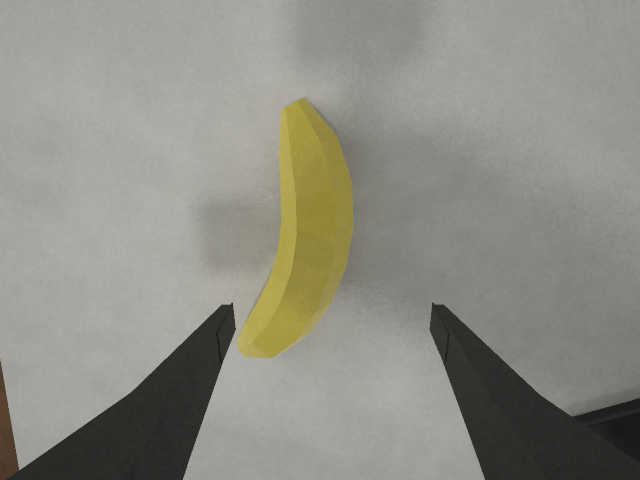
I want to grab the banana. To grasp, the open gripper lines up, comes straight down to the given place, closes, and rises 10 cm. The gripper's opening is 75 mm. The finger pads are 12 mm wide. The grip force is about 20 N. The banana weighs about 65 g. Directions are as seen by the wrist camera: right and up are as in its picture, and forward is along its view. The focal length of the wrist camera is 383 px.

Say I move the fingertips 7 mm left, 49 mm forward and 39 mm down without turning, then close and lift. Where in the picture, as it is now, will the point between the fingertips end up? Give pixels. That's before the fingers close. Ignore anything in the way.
(314, 373)

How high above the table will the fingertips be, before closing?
18 mm

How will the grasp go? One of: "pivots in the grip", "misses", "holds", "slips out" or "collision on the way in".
misses

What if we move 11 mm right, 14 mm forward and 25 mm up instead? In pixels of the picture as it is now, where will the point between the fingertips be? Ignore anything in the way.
(356, 251)

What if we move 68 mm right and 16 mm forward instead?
(492, 308)

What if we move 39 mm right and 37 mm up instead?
(433, 220)

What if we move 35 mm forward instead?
(329, 301)
